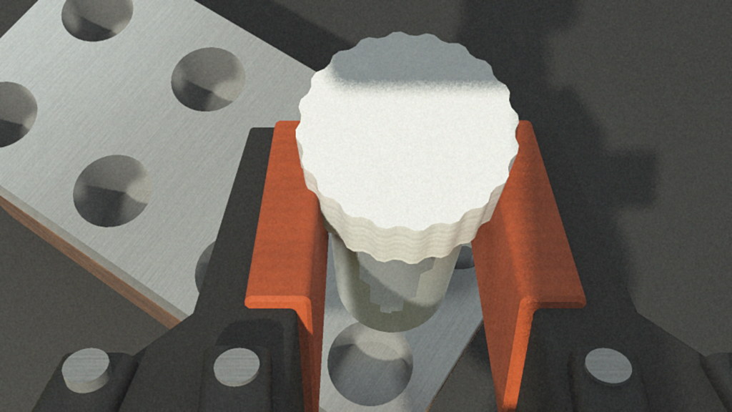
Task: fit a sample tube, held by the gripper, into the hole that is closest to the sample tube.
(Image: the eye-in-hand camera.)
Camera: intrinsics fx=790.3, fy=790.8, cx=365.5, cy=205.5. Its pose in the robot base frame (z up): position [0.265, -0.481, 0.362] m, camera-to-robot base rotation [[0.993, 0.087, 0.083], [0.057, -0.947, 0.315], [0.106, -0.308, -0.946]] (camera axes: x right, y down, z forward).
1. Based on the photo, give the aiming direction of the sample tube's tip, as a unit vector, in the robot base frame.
[0.11, -0.07, -0.99]
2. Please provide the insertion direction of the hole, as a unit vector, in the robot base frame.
[0.11, -0.07, -0.99]
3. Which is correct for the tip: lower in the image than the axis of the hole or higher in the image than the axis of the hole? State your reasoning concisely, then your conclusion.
Tip at (391, 279), hole at (370, 362)
Gap along the axis ≈ 83.2 mm
Pushed straight in, it lands at (383, 358)
Its miss has a component of 3.8 px up in the image
Scale that way ≈ 3.29 px/mm
Offset = 3.8 / 3.29 = 1.2 mm
Answer: Higher
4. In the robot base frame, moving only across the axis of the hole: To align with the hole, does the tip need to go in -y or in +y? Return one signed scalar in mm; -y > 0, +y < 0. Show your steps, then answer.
Move right ≈ -4.0 mm, along [0.99, 0.06, 0.11]
Move down in the image ≈ 1.2 mm, along [0.05, -1.00, 0.07]
y: -4.0 × 0.06 + 1.2 × -1.0 = -1.4 mm
Answer: 1.4
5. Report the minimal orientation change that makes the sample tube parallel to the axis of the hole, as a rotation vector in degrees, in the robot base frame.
[0, 0, 0]
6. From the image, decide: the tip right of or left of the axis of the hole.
Right
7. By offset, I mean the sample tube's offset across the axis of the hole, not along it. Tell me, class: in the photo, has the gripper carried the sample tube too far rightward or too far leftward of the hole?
It has carried it too far rightward.
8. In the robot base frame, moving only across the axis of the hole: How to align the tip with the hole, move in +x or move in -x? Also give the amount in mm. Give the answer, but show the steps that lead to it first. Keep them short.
Move right ≈ -4.0 mm, along [0.99, 0.06, 0.11]
Move down in the image ≈ 1.2 mm, along [0.05, -1.00, 0.07]
x: -4.0 × 0.99 + 1.2 × 0.05 = -3.9 mm
Answer: -x, 3.9 mm
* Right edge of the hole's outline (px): (413, 362)
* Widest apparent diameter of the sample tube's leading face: 99 px
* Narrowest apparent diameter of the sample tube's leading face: 95 px
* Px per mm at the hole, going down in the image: 3.3
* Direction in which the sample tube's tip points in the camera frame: [0.00, 0.38, 0.93]
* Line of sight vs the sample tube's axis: 17°
